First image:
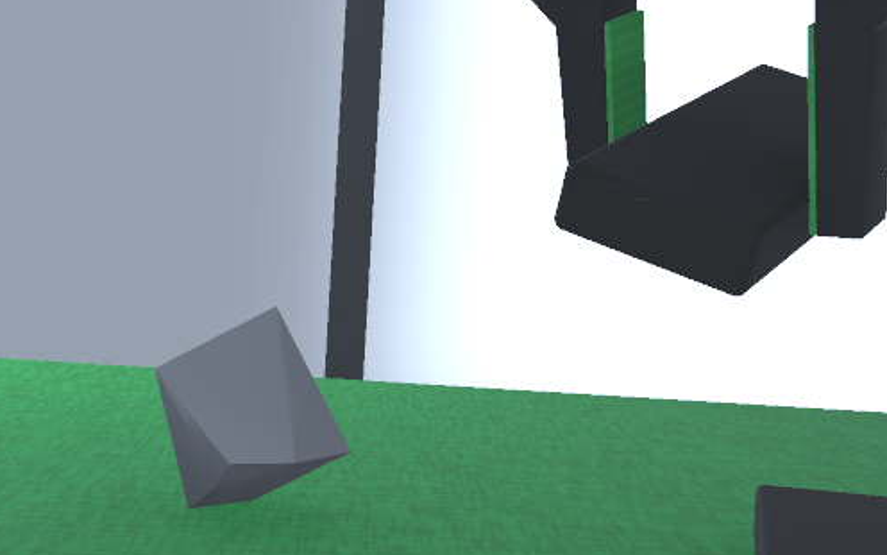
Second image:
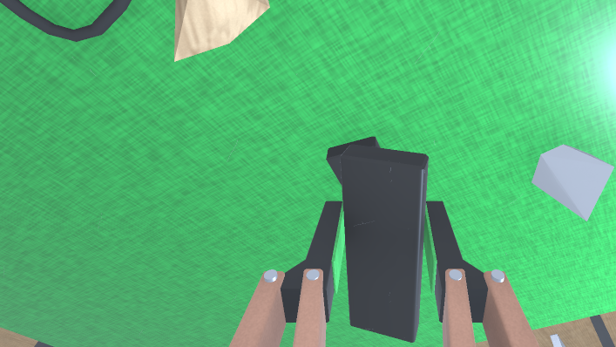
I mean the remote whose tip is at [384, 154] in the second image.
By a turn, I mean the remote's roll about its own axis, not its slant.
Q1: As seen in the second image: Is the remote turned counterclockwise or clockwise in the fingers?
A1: Clockwise
